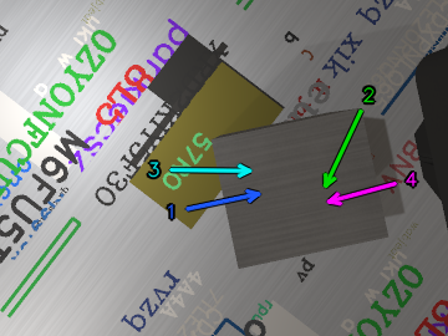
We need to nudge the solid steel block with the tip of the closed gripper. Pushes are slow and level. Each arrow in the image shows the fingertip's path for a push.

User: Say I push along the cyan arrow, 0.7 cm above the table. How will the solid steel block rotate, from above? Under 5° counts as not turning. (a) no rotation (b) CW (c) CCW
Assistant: a
